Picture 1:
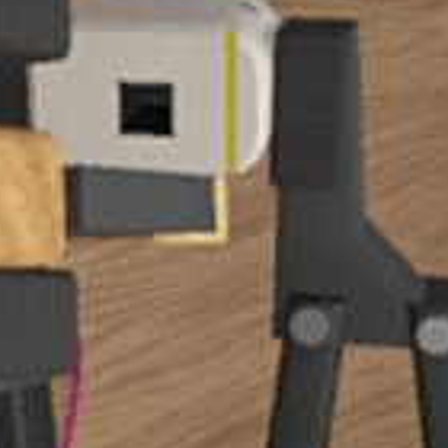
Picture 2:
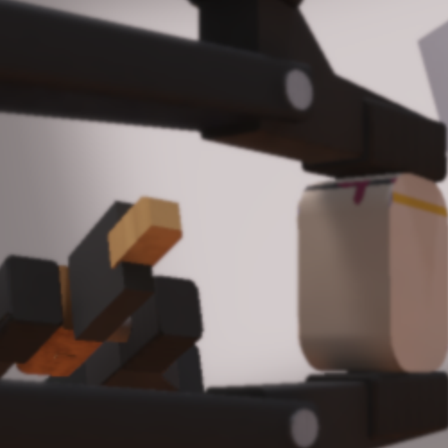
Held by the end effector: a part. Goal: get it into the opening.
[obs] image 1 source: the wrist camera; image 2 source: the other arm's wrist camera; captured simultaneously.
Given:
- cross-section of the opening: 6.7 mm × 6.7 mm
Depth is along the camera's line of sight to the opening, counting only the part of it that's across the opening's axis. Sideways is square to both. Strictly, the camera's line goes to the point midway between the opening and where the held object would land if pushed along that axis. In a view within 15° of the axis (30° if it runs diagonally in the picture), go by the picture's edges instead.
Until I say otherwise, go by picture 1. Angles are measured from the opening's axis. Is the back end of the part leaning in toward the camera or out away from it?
toward
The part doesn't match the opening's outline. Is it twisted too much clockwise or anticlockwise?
anticlockwise
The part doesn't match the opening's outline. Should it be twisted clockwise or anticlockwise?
clockwise
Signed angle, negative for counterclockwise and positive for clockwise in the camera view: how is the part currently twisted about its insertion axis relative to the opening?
-9°
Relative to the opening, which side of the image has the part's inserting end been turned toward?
Right
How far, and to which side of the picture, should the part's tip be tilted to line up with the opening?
29° to the left
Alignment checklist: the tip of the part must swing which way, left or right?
left
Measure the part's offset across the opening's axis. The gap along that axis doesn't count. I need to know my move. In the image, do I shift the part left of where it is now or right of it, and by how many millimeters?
Left of it, 10.4 mm
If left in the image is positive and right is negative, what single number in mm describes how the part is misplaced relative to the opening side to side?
-10.4 mm
